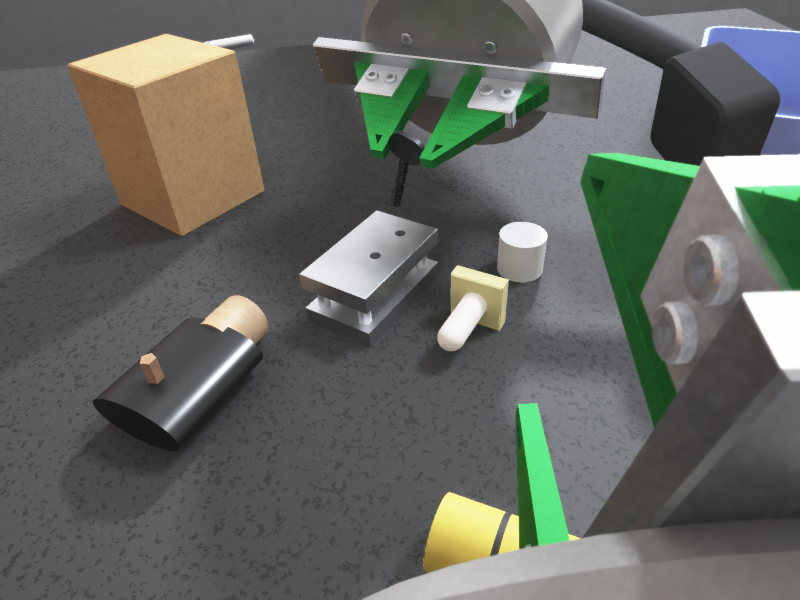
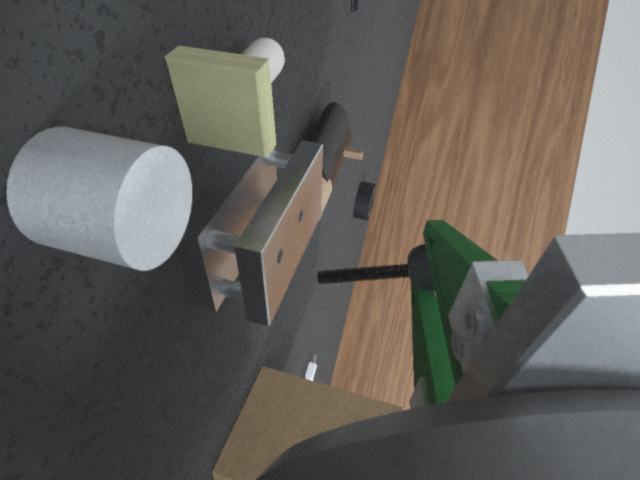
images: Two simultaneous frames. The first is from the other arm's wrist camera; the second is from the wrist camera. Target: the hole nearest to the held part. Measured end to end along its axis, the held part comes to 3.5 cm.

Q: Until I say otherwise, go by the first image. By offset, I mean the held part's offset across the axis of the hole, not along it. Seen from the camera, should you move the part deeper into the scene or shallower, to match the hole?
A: Shallower
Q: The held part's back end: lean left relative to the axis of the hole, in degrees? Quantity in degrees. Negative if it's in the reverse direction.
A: -10.8
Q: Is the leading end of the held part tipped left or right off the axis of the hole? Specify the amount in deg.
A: Left, 10.8 degrees
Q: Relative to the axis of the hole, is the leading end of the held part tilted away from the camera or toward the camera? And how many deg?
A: Away, 16.4 degrees
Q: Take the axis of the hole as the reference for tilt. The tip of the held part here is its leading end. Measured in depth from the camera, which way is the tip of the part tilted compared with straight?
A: Away from the camera
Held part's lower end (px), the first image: (395, 204)
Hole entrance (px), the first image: (400, 233)
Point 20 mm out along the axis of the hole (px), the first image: (397, 190)
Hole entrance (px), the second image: (279, 256)
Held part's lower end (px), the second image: (319, 277)
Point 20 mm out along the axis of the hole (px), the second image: (349, 272)
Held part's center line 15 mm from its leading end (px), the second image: (372, 273)
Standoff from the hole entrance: 12 mm
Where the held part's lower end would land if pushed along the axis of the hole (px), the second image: (278, 267)
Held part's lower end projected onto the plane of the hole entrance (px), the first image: (396, 229)
